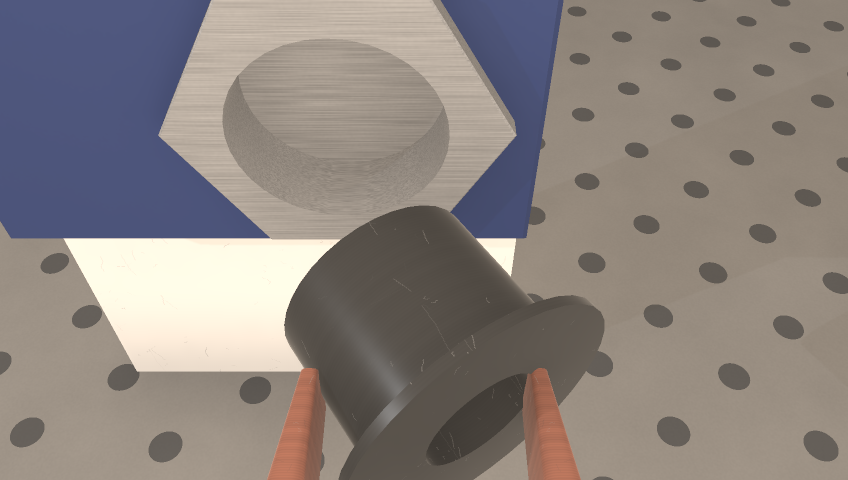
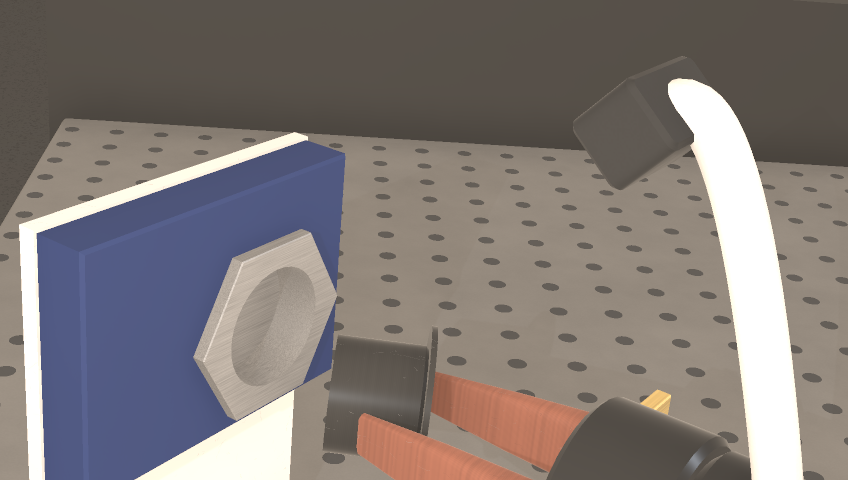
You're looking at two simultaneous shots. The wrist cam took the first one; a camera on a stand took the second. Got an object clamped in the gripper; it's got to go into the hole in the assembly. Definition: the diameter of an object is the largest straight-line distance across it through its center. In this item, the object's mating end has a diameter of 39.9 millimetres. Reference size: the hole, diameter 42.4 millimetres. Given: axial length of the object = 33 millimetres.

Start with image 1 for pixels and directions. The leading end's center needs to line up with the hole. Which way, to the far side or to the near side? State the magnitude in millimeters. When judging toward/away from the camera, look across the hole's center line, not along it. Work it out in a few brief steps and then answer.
Image 1: leading end at (378,286), hole at (337,136)
Image 2: leading end at (330,392), hole at (274,326)
Let g be the gap along the axis, d the offset away from image 1's camera, and s the offset to the right in image 1
s ≈ 10.2 mm
In image 1 it looks 27.1 mm out along the axis: 0.65 g + 0.76 d - 0.04 s = 27.1
In image 2 it looks 12.8 mm across the axis (down is positive): 0.89 d - 0.46 s = 12.8
Solving: g = 19.3 mm, d = 19.7 mm
Answer: Near side, 19.7 mm
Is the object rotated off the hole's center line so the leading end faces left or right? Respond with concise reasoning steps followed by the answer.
Leading end at (378,286)
30 mm back along its center line: (471,406)
If it were straight, that would be at (371,430)
The difference has a component of 99.8 px right
At about 5.95 px/mm, that's 99.8 / 5.95 = 16.8 mm
Its rear end leans asin(16.8 / 30) = 34° that way, so its leading end points left
Answer: Left
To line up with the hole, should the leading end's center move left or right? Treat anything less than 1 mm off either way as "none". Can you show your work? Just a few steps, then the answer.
Leading end at (378,286), hole at (337,136)
Gap along the axis ≈ 19.5 mm
Pushed straight in, it lands at (382,213)
Its miss has a component of 51.5 px right
Scale that way ≈ 5.05 px/mm
Offset = 51.5 / 5.05 = 10.2 mm
Answer: Left
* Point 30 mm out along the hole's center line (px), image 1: (322,258)
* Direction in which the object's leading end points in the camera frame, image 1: [-0.56, -0.65, 0.52]
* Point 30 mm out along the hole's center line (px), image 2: (344,357)
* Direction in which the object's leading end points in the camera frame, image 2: [-0.99, -0.13, -0.03]
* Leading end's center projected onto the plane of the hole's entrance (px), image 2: (287,372)
